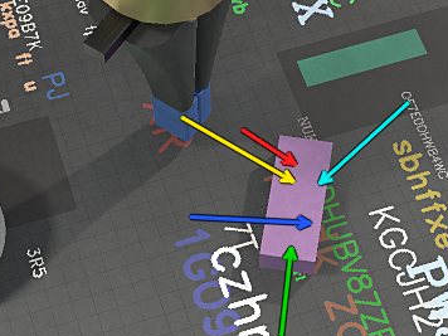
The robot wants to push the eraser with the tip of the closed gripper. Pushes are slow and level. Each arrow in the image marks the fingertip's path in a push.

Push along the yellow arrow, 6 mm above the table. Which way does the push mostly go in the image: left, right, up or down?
right

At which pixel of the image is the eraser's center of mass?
[296, 204]

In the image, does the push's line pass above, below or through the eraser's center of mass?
Above it

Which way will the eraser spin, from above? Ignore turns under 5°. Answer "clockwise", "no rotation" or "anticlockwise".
clockwise
